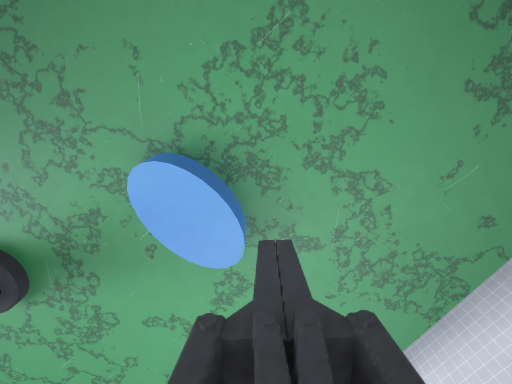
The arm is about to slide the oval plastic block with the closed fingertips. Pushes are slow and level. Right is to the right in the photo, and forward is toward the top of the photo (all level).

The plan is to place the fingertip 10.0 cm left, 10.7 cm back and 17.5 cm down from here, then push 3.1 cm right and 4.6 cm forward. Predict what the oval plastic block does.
It slides, and turns counterclockwise by about 25° (seen from above).
